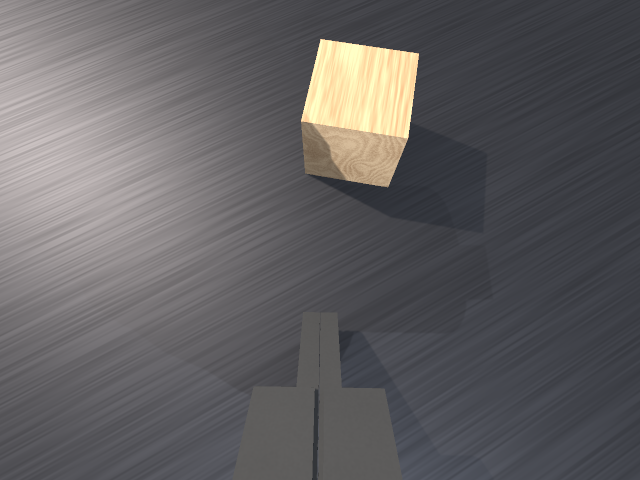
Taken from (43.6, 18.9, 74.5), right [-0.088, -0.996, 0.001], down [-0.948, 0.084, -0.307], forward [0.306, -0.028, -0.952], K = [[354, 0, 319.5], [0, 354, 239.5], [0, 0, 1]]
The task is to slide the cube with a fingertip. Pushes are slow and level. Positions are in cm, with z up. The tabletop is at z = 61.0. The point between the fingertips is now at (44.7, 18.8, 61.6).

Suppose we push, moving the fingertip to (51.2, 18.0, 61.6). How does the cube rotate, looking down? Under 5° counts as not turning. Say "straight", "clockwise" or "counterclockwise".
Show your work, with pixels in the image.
The push goes from (320, 321) to (324, 158).
In the image, it goes mostly up.
The center of mass is at (356, 118). Projected to the push's height, it's at (354, 136).
The push's line passes left of the center of mass.
Pushing up, left of the center of mass, turns it clockwise.
Answer: clockwise

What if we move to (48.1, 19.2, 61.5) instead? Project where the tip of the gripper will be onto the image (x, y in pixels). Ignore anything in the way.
(300, 233)

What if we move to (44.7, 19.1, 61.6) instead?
(310, 322)

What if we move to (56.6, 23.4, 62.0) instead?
(192, 57)

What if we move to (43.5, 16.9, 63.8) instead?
(387, 352)

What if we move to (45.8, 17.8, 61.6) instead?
(342, 287)
